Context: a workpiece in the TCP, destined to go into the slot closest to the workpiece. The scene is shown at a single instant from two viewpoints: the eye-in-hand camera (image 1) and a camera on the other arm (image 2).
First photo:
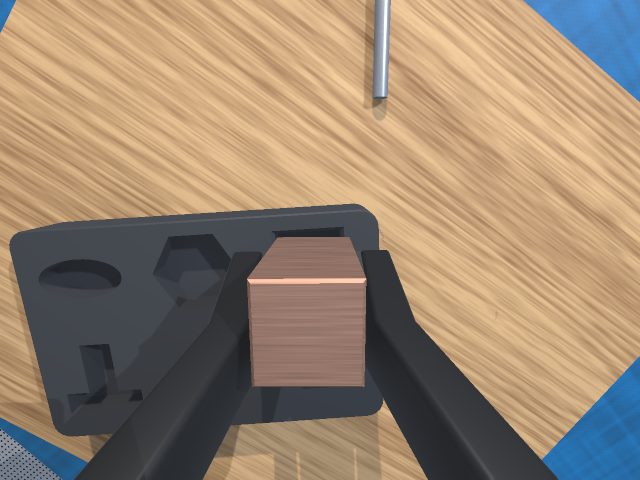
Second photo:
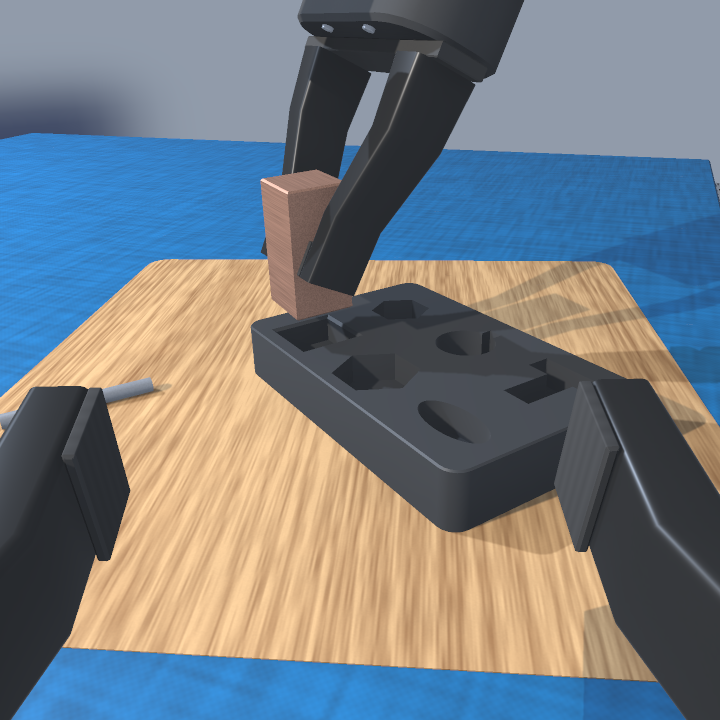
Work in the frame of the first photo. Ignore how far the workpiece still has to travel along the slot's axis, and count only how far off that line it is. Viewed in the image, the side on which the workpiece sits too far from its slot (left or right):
Right

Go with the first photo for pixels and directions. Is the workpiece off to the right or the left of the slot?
It's off to the right.

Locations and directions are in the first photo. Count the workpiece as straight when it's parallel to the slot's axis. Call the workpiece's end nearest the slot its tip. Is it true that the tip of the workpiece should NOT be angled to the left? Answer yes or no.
no

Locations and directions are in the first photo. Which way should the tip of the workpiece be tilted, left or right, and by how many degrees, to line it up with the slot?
Left, 2.0 degrees

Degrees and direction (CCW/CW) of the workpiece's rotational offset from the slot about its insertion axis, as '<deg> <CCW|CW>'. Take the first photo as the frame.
3.1 CW

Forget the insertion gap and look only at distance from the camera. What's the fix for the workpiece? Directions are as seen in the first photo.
Move it away from the camera.

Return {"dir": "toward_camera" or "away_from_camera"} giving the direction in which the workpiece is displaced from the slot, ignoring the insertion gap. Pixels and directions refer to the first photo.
{"dir": "toward_camera"}
